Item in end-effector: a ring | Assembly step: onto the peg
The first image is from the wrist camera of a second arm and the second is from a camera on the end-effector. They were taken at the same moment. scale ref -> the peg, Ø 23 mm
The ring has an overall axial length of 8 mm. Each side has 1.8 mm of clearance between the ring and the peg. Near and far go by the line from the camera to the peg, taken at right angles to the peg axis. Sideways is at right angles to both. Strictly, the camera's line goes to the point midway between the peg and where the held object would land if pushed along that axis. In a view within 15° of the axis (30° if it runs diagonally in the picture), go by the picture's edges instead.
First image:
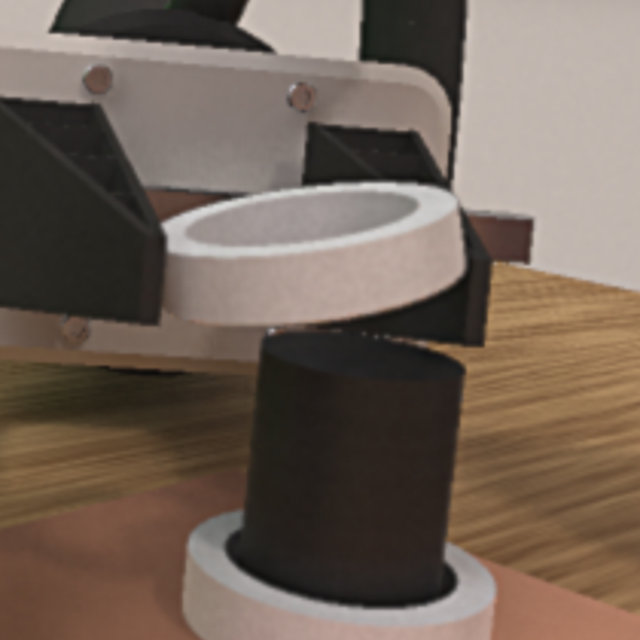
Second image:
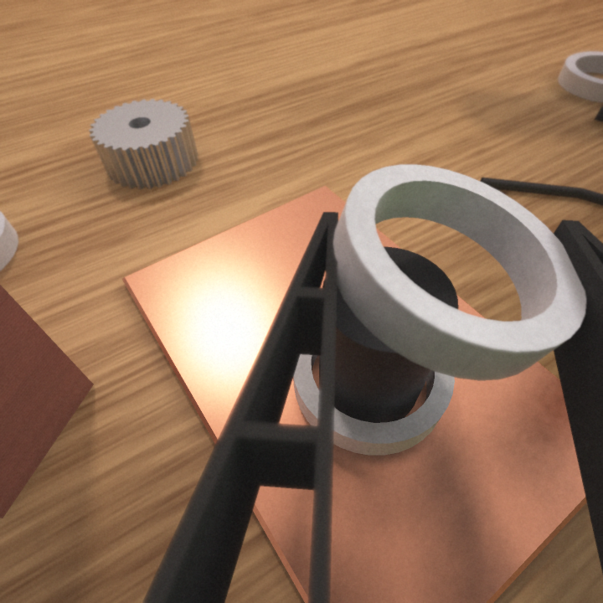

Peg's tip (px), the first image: (361, 354)
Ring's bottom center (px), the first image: (309, 281)
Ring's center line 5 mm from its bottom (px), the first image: (303, 238)
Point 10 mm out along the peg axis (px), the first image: (371, 267)
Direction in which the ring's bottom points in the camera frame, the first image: [0.15, 0.98, 0.13]
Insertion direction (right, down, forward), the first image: [-0.09, 0.99, 0.08]
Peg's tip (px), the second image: (389, 294)
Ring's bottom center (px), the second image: (439, 277)
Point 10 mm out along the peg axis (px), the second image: (399, 253)
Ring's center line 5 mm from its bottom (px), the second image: (456, 254)
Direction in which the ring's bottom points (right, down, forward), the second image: [-0.23, 0.60, 0.77]
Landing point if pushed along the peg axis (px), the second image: (428, 306)
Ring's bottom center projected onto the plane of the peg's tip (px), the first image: (302, 346)

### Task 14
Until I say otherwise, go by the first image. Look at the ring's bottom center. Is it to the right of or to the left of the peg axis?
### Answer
Left

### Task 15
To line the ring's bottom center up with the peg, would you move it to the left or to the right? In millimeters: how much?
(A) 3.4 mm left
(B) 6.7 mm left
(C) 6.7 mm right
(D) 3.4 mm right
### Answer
C

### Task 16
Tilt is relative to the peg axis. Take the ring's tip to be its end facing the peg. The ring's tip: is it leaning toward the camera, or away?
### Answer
away

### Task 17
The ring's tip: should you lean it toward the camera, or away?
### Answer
toward

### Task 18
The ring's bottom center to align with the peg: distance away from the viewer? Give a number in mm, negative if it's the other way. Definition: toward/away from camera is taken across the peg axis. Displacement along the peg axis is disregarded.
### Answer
-0.4

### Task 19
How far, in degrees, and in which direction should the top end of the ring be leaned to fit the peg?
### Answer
13° to the right

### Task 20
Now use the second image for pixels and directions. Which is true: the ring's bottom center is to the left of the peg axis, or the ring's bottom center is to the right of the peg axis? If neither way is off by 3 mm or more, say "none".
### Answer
Right

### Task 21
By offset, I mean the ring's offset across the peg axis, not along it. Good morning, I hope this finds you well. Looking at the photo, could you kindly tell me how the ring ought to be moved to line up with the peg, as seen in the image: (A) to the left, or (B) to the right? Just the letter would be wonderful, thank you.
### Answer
A
